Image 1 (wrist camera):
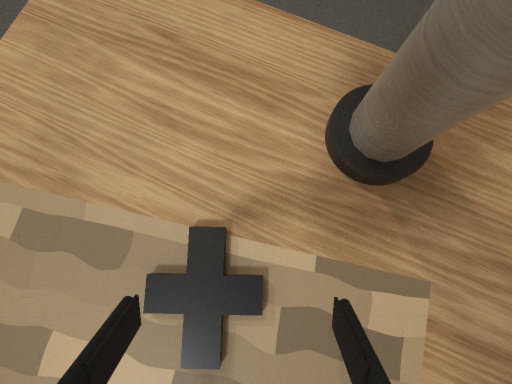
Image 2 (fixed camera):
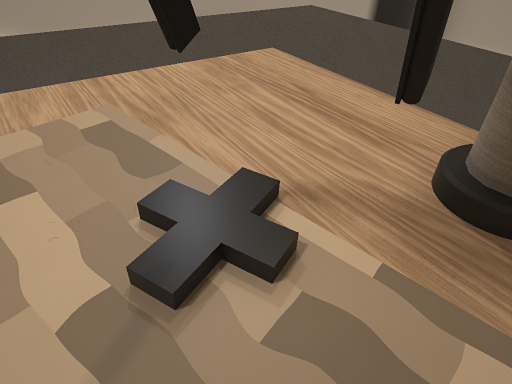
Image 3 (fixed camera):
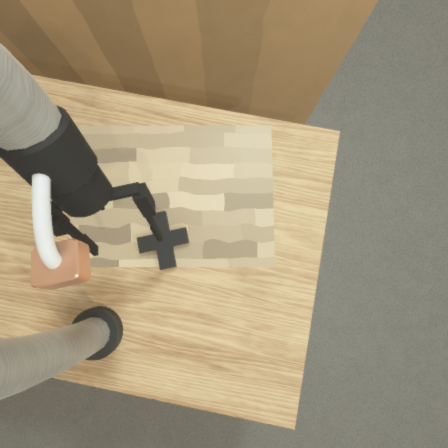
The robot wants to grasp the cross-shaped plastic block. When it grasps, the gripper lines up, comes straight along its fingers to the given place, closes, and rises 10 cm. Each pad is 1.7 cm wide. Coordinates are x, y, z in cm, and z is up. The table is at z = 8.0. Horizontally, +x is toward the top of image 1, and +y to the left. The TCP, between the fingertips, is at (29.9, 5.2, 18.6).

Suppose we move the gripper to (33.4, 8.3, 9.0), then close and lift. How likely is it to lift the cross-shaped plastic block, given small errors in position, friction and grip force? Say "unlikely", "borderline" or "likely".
likely

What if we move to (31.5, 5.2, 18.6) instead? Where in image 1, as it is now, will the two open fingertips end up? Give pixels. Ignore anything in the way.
(142, 274) and (330, 276)

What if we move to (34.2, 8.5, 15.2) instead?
(114, 224) and (261, 226)

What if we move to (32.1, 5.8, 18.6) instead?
(132, 261) and (318, 263)

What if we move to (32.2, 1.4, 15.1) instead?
(227, 257) and (378, 259)

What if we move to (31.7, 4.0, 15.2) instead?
(184, 265) and (336, 267)

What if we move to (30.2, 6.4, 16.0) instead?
(137, 294) and (299, 296)

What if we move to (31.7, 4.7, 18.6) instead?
(153, 269) and (341, 271)

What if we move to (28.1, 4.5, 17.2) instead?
(162, 340) and (341, 342)
